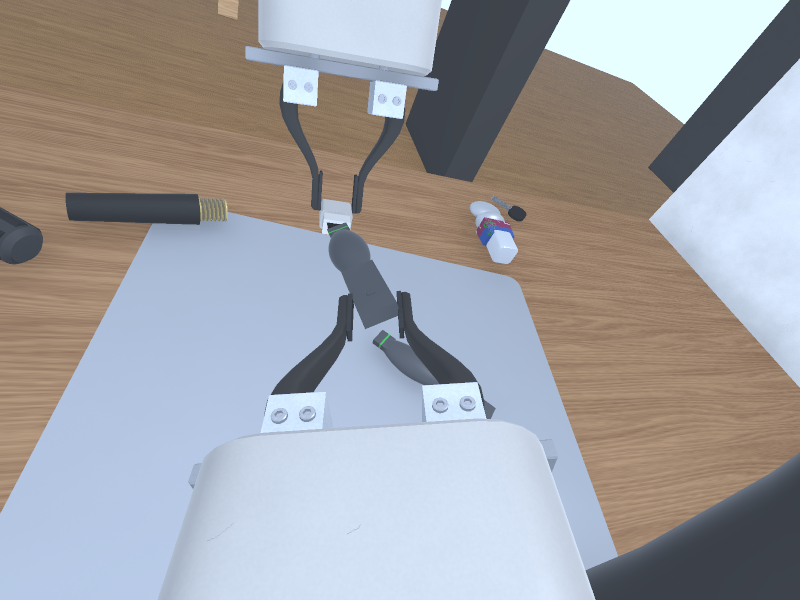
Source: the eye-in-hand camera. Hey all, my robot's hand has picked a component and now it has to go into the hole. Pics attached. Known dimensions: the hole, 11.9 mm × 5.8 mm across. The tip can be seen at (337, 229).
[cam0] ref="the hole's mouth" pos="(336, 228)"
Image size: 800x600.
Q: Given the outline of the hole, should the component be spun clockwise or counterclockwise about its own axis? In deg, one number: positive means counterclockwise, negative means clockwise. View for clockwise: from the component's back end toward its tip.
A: -26
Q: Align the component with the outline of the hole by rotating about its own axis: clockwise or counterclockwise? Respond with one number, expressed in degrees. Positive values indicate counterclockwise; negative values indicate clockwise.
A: -26
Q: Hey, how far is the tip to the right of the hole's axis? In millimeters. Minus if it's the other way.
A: 0.8
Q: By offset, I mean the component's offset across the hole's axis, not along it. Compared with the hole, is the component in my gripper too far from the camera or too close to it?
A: It's too close to the camera.
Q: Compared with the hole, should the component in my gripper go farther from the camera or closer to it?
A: It should go farther from the camera.
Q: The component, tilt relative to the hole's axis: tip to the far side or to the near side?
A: far side
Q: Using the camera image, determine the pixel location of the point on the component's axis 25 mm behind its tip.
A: (347, 249)
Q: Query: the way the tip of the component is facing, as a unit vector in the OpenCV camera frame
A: [-0.33, -0.52, 0.79]
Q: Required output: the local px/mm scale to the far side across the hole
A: 1.5
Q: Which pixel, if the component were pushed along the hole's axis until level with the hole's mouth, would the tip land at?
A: (337, 220)
